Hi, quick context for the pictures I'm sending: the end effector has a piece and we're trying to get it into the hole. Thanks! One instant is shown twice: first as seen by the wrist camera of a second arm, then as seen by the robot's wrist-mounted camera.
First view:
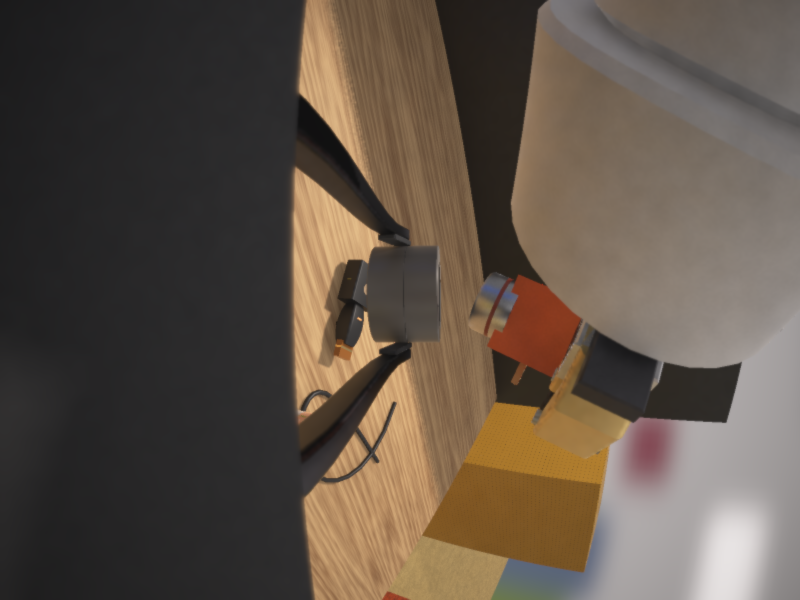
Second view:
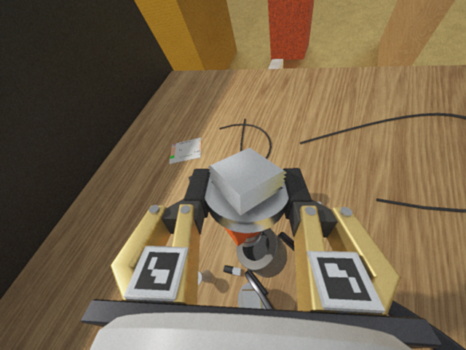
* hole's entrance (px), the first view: (439, 293)
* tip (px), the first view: (481, 299)
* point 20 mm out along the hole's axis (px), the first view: (492, 293)
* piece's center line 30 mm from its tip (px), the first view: (553, 332)
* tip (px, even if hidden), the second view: (246, 232)
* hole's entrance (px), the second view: (255, 244)
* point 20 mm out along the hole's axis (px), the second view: (243, 235)
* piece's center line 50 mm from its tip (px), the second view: (245, 187)
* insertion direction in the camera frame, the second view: [0.52, 0.61, 0.60]
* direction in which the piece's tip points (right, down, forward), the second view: [0.05, 0.74, 0.67]
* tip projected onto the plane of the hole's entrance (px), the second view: (255, 240)
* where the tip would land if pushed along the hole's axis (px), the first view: (439, 300)
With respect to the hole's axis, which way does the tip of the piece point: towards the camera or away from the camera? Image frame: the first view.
away
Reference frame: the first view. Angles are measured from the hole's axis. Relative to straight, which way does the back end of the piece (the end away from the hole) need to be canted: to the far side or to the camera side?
Far side
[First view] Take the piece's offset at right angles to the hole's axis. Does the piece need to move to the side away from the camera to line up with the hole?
No
